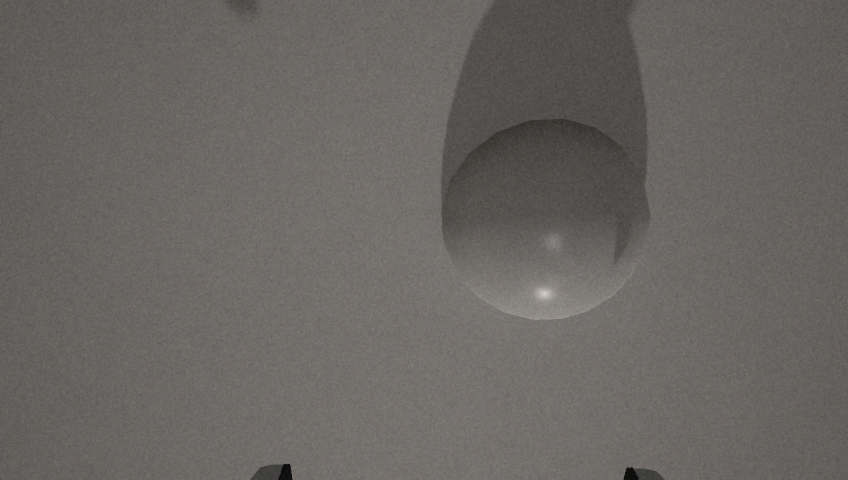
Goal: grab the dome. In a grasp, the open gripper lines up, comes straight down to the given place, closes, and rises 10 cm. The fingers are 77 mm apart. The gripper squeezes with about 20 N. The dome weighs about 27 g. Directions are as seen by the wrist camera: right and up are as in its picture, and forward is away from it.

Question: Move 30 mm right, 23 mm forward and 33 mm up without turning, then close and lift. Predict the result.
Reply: A finger catches its edge, and pushes it aside.

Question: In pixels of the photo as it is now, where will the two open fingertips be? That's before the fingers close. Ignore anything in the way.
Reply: [421, 315] and [699, 319]

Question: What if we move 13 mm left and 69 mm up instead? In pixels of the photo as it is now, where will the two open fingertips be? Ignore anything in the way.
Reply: [237, 173] and [568, 179]

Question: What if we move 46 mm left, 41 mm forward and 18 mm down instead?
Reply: [176, 473] and [426, 476]
